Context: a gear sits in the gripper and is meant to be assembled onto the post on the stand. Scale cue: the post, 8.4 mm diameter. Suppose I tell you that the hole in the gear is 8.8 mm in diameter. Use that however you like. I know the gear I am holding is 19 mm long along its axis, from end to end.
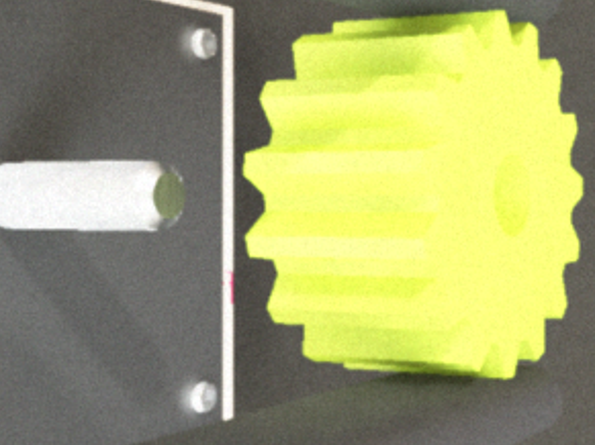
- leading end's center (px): (355, 195)
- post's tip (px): (169, 195)
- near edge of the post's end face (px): (152, 195)
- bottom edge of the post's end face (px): (169, 218)
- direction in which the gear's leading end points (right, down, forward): [-0.92, 0.00, 0.38]
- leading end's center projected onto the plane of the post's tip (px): (168, 195)
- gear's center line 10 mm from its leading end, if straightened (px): (434, 195)
